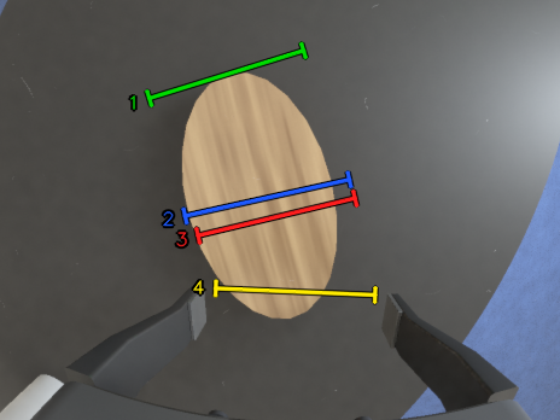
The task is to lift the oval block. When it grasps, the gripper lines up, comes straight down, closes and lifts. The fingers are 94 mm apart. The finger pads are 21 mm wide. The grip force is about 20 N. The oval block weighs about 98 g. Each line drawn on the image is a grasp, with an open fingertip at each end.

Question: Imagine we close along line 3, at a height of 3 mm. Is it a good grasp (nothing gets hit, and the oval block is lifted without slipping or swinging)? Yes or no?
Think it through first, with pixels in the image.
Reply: Open fingertips: [198, 235] and [354, 198]
Way in: clear.
The fingers overlap it by 18 mm from their tips.
Width at the pads: 74 mm
Once gripped, the pads press on it about 5° from head-on.
Weight: about 98 g
Center of mass: [260, 198], 13 mm horizontally from the middle of where it's gripped
The pads can hold that.
Answer: Yes
